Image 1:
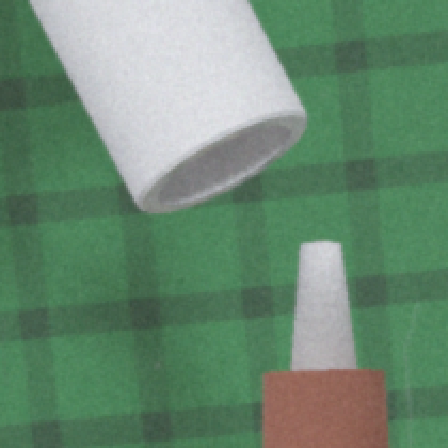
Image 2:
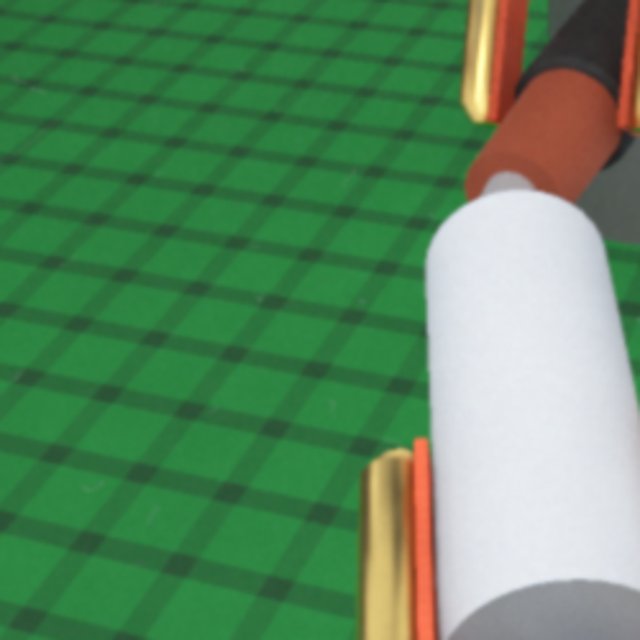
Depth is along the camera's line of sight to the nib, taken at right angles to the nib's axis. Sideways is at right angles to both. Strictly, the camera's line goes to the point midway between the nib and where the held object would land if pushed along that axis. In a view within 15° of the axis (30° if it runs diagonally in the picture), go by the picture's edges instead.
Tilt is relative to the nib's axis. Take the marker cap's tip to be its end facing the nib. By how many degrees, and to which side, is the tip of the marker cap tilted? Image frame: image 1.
26° to the right

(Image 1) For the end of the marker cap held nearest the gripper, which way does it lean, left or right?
left

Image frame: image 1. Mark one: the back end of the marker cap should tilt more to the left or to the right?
right

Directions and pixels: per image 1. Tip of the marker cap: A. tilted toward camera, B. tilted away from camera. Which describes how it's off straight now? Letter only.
A

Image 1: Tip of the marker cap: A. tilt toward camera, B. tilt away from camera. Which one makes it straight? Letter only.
B

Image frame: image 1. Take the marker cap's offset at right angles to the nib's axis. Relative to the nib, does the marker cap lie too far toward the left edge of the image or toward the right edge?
It lies too far toward the left edge.

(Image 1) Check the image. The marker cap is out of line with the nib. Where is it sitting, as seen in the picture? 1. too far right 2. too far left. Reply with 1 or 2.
2

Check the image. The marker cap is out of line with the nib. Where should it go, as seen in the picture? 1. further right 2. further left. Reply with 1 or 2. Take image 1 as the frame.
1

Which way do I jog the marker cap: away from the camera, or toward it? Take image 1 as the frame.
away

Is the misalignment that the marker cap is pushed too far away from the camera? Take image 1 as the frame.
No

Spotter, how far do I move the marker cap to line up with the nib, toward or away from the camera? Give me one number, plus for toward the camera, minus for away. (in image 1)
-3.6 mm
